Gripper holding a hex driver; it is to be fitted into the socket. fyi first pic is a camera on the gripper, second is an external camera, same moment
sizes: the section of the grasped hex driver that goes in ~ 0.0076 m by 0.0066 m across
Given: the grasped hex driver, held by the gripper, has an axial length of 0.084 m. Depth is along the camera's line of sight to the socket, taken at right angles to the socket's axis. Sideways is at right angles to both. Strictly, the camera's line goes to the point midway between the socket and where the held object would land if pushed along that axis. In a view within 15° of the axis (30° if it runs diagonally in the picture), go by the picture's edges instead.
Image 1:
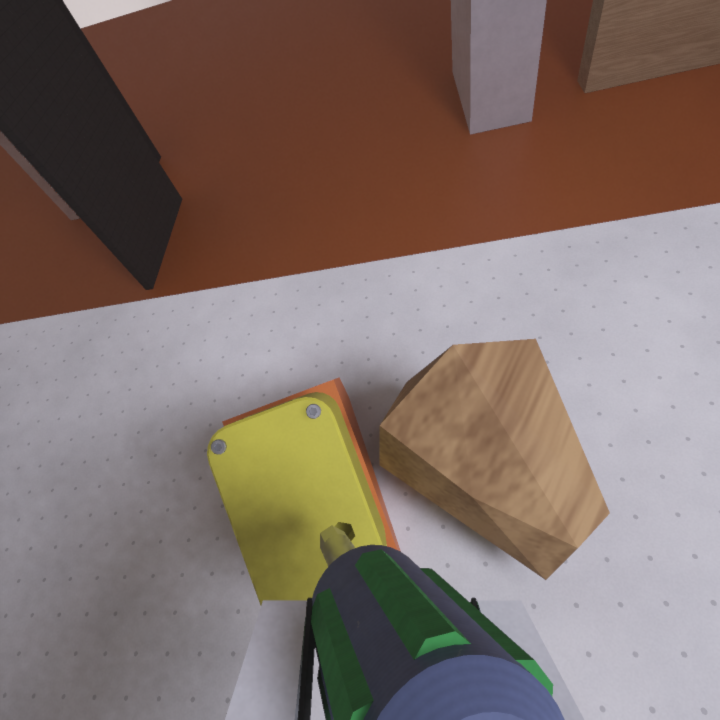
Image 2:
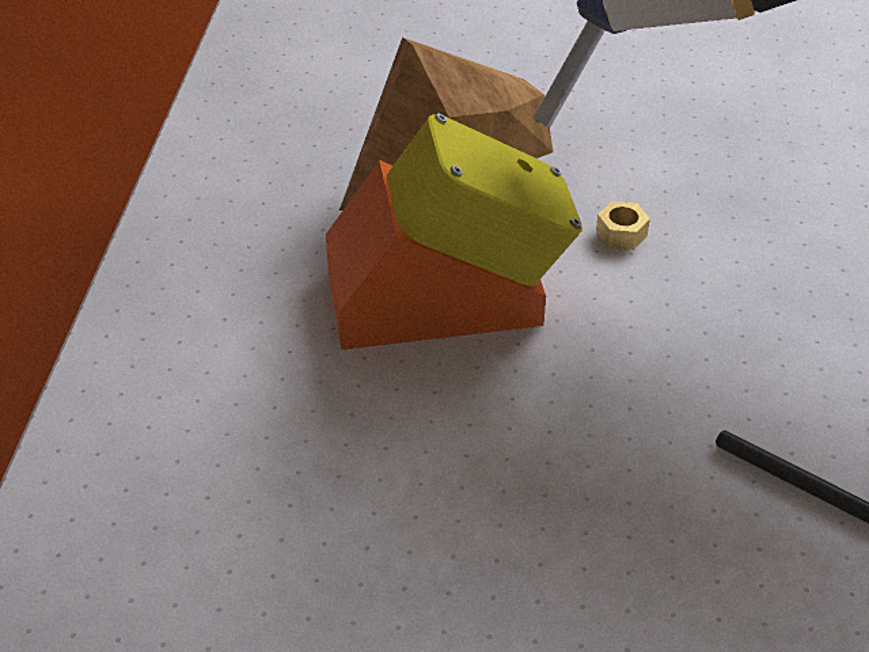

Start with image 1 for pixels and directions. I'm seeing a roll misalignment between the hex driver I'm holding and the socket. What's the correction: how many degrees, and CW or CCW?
21° CCW
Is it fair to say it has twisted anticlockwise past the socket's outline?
No
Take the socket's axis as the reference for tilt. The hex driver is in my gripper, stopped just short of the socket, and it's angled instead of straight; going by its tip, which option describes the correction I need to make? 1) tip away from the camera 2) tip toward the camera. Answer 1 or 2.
2
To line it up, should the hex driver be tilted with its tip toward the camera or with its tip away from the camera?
Tilt it 9° with its tip toward the camera.
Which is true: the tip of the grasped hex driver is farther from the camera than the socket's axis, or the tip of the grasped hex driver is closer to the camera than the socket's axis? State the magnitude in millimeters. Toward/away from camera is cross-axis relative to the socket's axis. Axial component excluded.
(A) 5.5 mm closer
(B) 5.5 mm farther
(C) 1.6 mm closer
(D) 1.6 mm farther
A
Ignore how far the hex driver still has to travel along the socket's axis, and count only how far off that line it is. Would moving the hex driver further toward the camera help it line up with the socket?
No
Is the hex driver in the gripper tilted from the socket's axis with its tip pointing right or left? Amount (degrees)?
left, 12°
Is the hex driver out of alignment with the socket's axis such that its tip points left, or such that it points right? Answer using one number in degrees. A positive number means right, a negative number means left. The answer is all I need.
-12
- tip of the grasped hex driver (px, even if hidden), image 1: [331, 539]
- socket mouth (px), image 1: [342, 533]
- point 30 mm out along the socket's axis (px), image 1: [337, 580]
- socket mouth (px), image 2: [524, 165]
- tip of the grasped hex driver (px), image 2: [541, 123]
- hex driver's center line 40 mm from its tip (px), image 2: [594, 28]
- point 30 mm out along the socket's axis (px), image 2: [571, 108]
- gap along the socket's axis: 19.3 mm
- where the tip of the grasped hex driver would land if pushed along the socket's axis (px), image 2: [512, 159]
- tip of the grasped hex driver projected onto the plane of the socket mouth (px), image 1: [336, 515]
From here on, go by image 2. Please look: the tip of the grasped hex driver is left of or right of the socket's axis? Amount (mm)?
left, 5.3 mm
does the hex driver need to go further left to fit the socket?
no
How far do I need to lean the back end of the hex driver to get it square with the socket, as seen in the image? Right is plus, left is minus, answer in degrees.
9°
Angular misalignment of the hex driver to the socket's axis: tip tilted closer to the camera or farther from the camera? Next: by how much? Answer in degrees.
closer, 11°
